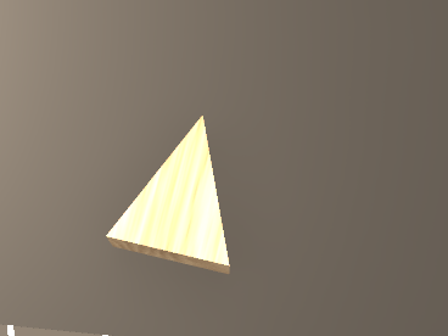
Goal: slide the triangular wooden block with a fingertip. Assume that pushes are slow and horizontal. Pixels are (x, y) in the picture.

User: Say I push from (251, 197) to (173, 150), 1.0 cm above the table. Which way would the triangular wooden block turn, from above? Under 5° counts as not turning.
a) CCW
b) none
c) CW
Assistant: a
